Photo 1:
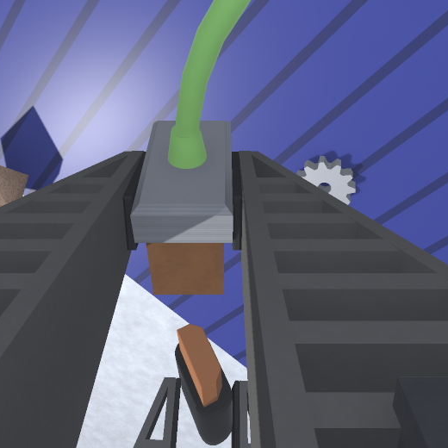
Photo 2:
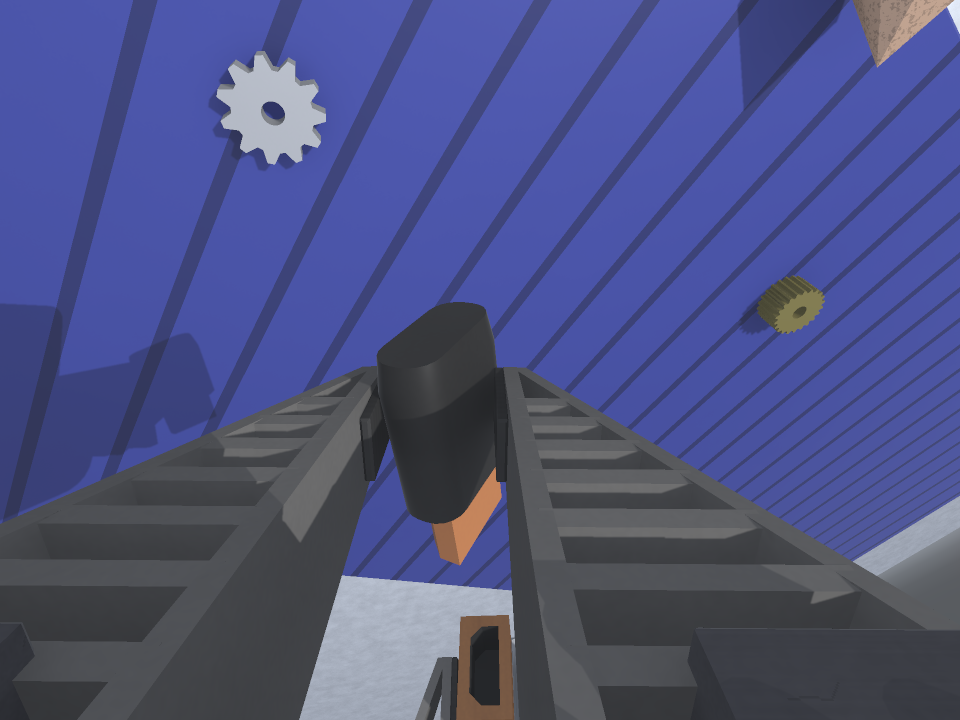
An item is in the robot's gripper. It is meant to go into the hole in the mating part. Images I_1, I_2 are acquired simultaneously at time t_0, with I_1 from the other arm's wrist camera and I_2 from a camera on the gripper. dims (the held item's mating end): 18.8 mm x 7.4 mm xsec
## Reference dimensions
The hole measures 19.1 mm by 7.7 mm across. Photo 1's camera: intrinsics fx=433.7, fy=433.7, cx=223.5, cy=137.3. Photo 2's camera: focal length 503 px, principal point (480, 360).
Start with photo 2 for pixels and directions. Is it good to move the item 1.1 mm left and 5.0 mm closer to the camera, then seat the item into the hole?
Not yet. Swing the item's rear end 5° closer to the camera, pivoting on its tip. Turn it 26° counterclockwise, as seen from its rear end. Then make that move, and slide it straight in.
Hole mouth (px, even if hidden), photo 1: (192, 245)
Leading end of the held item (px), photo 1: (199, 351)
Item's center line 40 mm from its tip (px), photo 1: (206, 403)
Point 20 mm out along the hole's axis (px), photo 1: (195, 301)
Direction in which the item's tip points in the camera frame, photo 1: [-0.02, -0.77, -0.64]
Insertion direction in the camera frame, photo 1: [0.00, -0.83, -0.56]
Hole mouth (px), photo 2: (484, 663)
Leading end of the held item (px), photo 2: (466, 524)
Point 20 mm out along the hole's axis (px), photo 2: (478, 625)
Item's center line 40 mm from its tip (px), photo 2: (439, 360)
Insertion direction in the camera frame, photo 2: [0.08, 0.81, 0.58]
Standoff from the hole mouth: 51.6 mm
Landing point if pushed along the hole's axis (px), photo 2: (485, 643)
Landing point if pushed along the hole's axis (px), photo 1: (192, 227)
